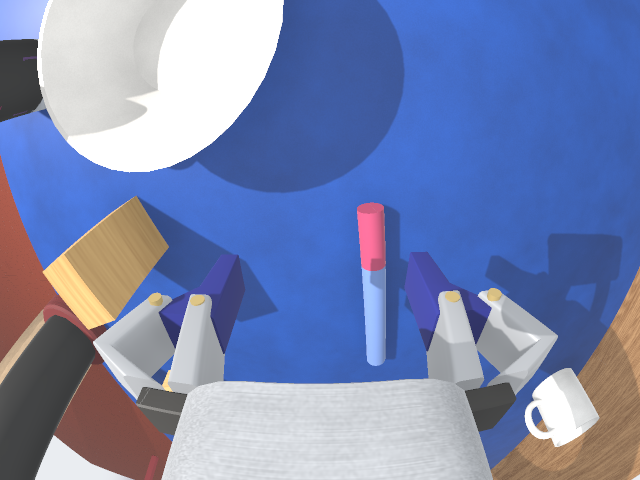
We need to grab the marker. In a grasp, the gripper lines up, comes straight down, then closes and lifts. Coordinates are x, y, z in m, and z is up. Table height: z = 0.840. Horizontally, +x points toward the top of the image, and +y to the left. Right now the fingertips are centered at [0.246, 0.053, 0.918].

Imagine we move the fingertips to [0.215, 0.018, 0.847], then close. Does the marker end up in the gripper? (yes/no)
yes

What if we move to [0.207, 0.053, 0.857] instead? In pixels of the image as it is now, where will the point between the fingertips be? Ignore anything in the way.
[323, 267]

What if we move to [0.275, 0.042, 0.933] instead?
[365, 219]

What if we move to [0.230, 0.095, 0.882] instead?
[243, 256]

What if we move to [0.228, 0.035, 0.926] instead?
[369, 321]

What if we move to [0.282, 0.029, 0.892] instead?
[383, 162]

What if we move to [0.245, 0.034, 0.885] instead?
[364, 233]

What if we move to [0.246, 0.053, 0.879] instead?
[323, 227]
